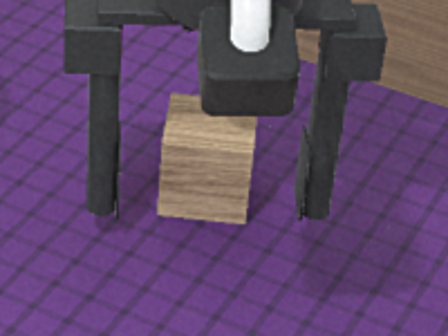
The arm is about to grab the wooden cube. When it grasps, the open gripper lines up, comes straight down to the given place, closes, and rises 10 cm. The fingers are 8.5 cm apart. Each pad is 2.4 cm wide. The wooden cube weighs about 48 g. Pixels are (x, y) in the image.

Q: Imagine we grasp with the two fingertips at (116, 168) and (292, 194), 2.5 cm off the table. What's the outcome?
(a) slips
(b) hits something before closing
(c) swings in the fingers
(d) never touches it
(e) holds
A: e
